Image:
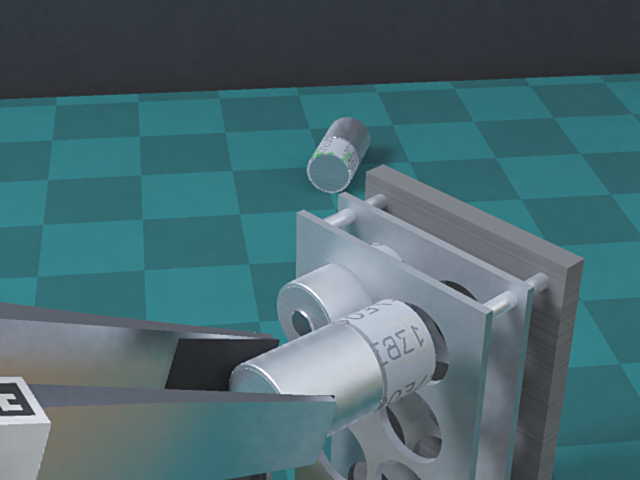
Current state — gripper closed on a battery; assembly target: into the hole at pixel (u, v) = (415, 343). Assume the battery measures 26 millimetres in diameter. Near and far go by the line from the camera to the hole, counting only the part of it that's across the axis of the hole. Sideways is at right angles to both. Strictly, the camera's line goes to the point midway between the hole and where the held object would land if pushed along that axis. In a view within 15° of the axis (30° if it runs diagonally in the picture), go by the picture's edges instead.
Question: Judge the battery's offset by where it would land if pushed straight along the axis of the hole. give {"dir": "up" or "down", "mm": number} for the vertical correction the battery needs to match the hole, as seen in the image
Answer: {"dir": "down", "mm": 2}
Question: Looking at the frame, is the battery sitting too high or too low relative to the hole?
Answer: Too high
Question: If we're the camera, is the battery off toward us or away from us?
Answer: toward us
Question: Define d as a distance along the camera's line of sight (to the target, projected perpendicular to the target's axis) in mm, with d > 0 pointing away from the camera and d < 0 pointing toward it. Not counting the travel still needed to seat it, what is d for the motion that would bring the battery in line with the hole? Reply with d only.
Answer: 20
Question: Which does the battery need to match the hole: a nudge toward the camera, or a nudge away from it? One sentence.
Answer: It needs a nudge away from the camera.
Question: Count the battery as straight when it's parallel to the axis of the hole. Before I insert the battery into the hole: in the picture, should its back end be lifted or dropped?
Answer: Dropped
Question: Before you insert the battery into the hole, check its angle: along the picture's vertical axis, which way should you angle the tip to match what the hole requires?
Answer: Up
